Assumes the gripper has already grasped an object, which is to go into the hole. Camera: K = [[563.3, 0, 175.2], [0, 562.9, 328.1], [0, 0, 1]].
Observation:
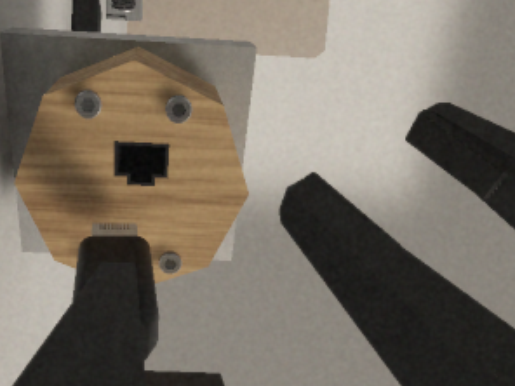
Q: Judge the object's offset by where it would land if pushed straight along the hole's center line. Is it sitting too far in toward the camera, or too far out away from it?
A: Too far out away from it
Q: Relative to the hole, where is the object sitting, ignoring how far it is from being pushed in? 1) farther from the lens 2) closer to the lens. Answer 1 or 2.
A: 1
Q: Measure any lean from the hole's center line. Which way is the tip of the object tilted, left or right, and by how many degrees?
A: Left, 4 degrees
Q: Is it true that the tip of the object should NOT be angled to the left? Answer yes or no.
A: yes
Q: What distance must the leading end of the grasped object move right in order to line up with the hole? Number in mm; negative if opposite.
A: 3.9
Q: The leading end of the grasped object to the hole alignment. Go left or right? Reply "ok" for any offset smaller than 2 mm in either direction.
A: right
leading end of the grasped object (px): (114, 234)
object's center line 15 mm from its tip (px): (114, 259)
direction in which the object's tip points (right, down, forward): [-0.09, -0.54, 0.83]
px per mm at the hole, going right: 3.9
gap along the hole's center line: 5.7 mm
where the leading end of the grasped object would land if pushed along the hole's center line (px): (116, 226)
